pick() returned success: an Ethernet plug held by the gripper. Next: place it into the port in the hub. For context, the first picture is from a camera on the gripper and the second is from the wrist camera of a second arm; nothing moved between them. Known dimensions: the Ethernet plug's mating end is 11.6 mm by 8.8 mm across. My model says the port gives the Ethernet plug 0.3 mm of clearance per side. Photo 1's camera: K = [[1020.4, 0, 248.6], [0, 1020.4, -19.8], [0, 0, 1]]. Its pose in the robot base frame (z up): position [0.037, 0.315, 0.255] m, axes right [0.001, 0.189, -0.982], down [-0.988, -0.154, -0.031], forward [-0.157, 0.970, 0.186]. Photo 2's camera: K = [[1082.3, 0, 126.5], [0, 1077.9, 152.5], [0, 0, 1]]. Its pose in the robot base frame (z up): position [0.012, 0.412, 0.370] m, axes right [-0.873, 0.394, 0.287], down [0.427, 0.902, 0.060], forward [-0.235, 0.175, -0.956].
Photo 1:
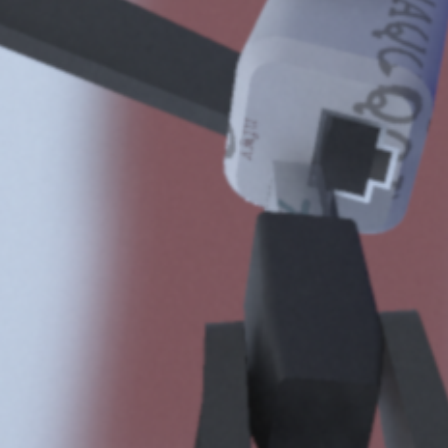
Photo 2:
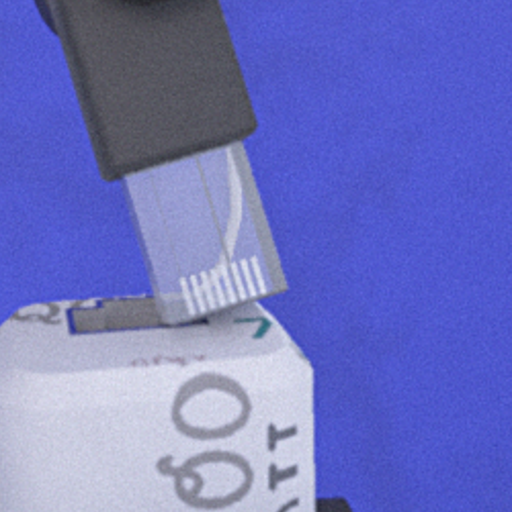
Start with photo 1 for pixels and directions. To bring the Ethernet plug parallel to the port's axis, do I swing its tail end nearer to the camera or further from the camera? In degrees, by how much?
Further, 14 degrees
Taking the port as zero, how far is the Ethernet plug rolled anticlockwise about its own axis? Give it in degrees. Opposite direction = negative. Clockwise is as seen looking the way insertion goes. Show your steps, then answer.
Across its leading end, its midline runs from (258, 196) to (322, 202)
Matched to the port, that would run from (258, 195) to (322, 202)
So it's rolled about 1° anticlockwise
Answer: +1
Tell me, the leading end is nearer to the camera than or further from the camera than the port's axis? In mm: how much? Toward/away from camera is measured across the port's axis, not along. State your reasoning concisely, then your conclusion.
Photo 1: leading end at (290, 199), port at (346, 156)
Photo 2: leading end at (224, 307), port at (135, 316)
Let g be the gap along the axis, d the offset away from photo 1's camera, and s the offset to the right in photo 1
s ≈ -5.4 mm
In photo 1 it looks 7.7 mm out along the axis: 0.64 g + 0.77 d + 0.02 s = 7.7
In photo 2 it looks 0.4 mm out along the axis: 0.95 g + 0.01 d + 0.31 s = 0.4
Solving: g = 2.1 mm, d = 8.4 mm
Answer: Further, 8.4 mm
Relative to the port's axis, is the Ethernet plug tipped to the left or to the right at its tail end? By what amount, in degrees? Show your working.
Leading end at (290, 199)
30 mm back along its center line: (310, 345)
If it were straight, that would be at (231, 375)
The difference has a component of 66.4 px to the right
At about 9.15 px/mm, that's 66.4 / 9.15 = 7.3 mm
Its tail end leans asin(7.3 / 30) = 14° that way, so its leading end points to the left
Answer: Right, 14 degrees
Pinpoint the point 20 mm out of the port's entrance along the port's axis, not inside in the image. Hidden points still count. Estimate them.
(315, 263)
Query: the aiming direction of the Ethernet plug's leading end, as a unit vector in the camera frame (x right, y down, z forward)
[-0.03, -0.33, 0.94]
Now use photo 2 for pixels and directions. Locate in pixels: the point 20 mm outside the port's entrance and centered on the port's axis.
(125, 120)
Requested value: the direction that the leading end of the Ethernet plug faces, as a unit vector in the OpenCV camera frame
[0.29, 0.95, -0.08]
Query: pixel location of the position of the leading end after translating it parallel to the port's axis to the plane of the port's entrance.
(224, 329)
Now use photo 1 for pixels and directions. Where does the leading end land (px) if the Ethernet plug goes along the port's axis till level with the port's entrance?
(293, 188)
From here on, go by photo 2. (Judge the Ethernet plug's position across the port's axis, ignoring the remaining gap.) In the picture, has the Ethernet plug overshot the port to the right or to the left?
It has overshot to the right.
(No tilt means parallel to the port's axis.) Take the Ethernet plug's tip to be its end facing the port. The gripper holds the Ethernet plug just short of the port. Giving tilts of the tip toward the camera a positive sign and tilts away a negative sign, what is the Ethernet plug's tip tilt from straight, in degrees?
+13°
